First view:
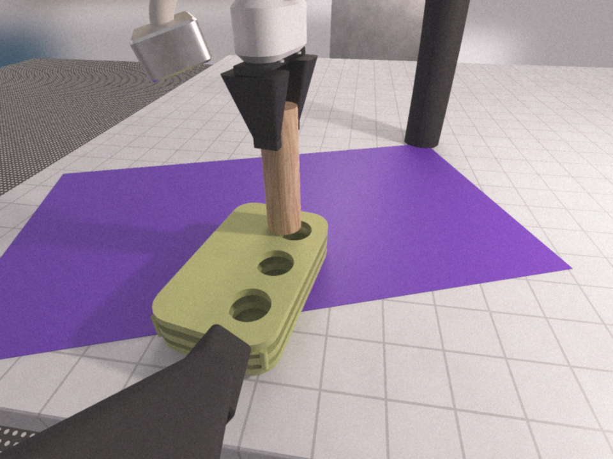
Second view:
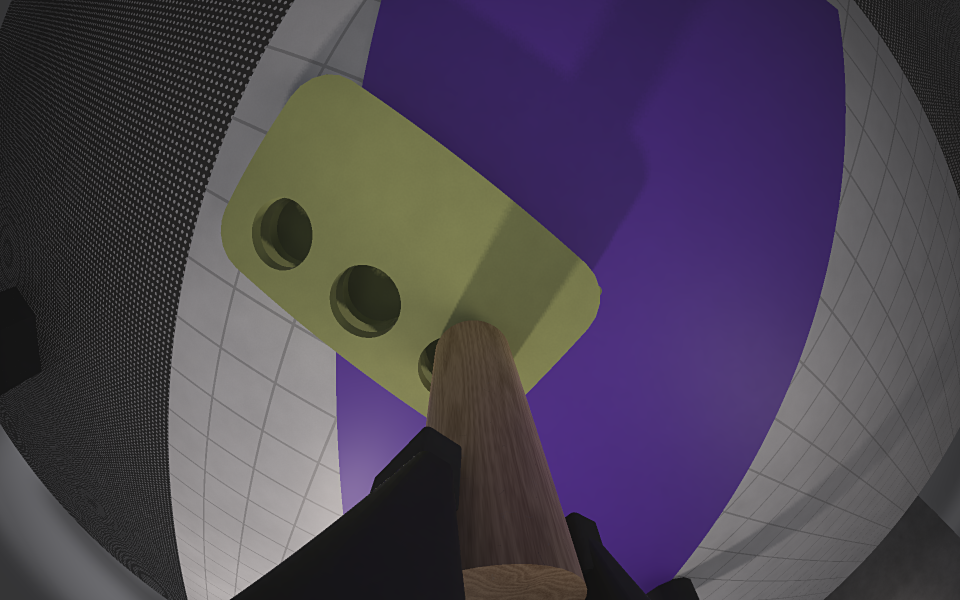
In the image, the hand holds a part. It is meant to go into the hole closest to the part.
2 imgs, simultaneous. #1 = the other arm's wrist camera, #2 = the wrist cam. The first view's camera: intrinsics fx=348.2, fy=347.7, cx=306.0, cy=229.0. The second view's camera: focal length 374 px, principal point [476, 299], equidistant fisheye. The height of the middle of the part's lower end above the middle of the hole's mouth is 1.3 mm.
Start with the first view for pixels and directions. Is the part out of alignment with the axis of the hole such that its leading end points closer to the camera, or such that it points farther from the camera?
Closer
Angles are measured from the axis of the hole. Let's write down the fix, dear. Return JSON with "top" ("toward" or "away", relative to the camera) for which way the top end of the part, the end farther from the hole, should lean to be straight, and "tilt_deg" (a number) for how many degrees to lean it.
{"top": "toward", "tilt_deg": 4}
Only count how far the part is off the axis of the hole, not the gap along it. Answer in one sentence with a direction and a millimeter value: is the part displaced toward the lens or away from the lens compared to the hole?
It is displaced 5.5 mm away from the lens.
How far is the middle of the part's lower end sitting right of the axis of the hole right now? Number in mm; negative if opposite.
-9.5
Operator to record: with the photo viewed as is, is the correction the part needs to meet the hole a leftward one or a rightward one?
Rightward
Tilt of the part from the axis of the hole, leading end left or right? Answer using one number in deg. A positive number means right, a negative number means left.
1
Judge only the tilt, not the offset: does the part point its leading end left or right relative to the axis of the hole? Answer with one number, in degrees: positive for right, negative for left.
1
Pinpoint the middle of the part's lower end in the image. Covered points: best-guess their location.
[284, 225]
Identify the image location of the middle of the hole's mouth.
[294, 229]
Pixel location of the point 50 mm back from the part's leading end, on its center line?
[281, 177]
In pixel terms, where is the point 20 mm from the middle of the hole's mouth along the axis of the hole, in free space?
[294, 212]
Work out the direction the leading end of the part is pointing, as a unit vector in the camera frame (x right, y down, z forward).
[0.02, 0.84, 0.55]
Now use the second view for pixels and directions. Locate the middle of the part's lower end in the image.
[472, 355]
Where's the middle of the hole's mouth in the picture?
[454, 370]
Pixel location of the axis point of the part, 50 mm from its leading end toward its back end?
[479, 424]
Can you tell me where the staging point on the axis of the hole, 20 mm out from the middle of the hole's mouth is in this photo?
[450, 393]
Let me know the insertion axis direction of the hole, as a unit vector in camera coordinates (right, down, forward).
[0.02, -0.27, 0.96]
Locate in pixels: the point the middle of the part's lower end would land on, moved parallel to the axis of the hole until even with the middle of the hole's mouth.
[472, 354]
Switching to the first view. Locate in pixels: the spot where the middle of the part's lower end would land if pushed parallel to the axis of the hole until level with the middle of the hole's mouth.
[284, 226]
